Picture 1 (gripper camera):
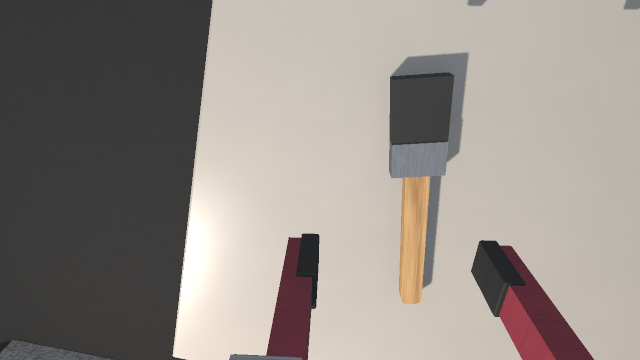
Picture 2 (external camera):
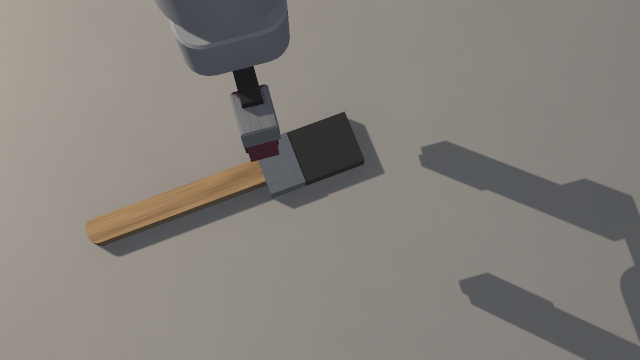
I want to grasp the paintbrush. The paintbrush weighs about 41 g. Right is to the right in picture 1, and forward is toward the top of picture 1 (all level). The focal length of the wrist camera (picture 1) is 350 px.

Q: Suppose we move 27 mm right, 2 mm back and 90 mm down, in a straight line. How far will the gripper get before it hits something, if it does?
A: All the way

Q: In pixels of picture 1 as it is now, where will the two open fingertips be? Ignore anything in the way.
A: [361, 174] and [467, 178]

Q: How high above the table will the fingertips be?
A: 17 mm

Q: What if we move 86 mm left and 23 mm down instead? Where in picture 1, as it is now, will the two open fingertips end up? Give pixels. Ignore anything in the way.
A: [167, 220] and [302, 225]

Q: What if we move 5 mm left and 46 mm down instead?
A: [314, 202] and [439, 206]

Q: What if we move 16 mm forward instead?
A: [319, 222] and [481, 229]

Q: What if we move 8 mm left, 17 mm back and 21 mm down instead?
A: [306, 250] and [440, 255]

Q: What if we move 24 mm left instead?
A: [271, 249] and [425, 255]

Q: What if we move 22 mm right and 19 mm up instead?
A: [367, 278] and [541, 285]

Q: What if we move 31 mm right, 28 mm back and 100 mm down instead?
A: [364, 198] and [462, 202]
